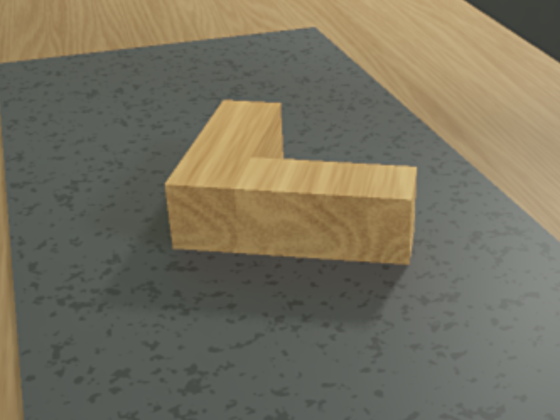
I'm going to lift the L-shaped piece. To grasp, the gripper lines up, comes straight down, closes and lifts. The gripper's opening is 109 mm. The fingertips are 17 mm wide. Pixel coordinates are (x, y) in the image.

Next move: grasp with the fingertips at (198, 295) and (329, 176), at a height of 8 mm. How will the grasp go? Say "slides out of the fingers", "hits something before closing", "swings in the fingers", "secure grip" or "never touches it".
secure grip
